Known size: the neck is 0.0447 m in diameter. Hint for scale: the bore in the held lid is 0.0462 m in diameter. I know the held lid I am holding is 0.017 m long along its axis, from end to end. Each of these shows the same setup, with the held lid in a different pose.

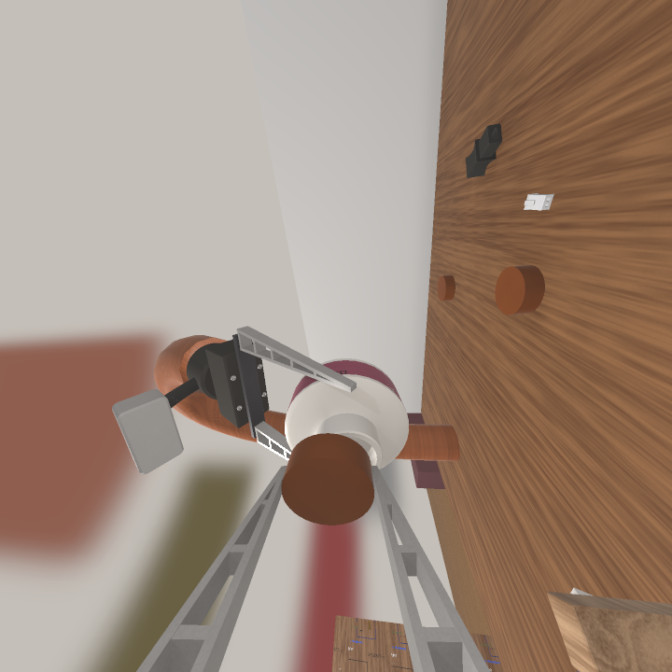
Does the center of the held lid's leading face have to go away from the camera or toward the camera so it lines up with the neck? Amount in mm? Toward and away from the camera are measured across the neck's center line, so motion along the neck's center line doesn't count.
Away, 4 mm
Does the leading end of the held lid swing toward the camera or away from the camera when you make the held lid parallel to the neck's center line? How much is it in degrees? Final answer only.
0°
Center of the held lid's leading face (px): (329, 466)
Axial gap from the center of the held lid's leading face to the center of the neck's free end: 8 mm

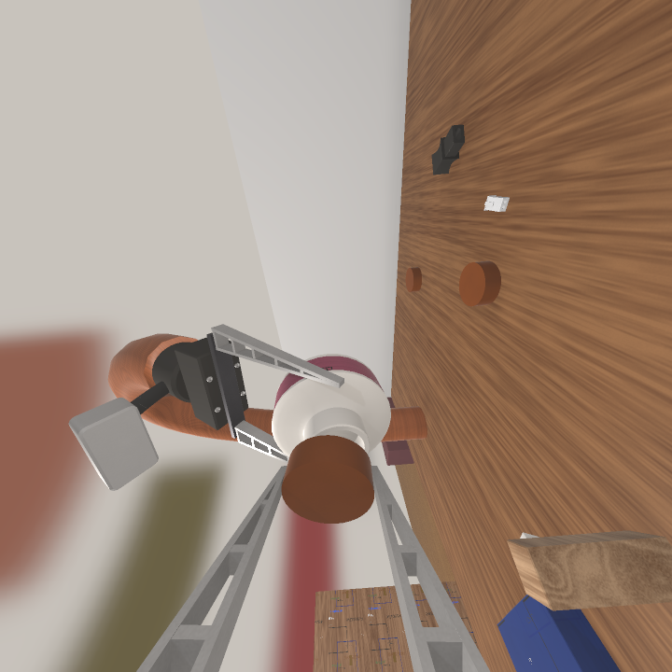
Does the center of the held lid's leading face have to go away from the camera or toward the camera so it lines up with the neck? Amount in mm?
Away, 6 mm
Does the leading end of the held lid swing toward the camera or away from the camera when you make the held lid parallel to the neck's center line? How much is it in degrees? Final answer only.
Toward, 1°
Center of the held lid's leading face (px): (329, 466)
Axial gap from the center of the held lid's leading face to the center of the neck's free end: 14 mm

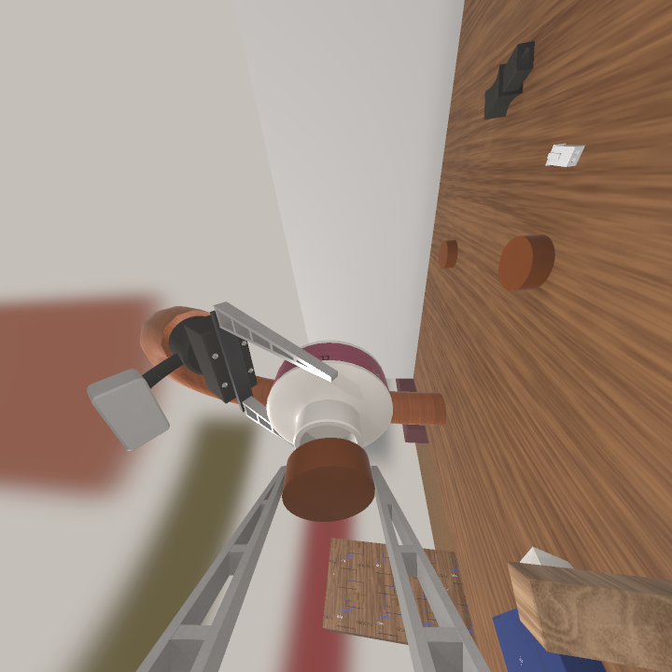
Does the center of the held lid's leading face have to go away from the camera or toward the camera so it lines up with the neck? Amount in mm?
Toward, 3 mm
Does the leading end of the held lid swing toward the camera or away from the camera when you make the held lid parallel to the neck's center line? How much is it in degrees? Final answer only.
Toward, 3°
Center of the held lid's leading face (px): (328, 466)
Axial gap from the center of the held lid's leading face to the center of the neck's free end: 11 mm

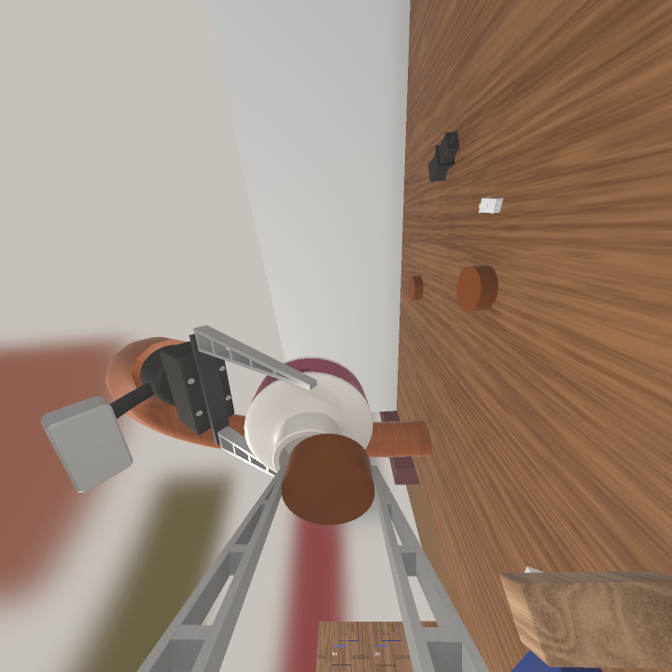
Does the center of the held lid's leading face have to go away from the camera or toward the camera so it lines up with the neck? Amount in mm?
0 mm
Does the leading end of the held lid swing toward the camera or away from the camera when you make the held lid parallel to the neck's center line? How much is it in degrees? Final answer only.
Away, 1°
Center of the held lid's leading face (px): (329, 466)
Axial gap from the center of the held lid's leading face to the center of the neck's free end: 5 mm
